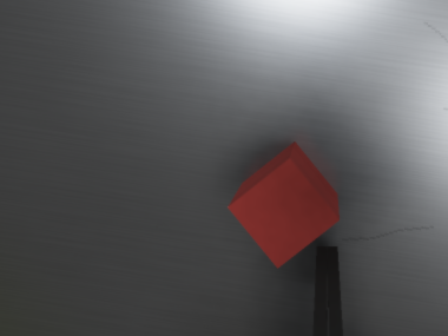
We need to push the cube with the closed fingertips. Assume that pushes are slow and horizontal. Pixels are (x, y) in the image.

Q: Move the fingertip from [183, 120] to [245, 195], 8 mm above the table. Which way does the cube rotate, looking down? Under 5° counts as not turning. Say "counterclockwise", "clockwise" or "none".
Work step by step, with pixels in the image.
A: In the image, it goes mostly down.
The center of mass is at [286, 200]. Projected to the push's height, it's at [288, 195].
The push's line passes left of the center of mass.
Pushing down, left of the center of mass, turns it counterclockwise.
Answer: counterclockwise
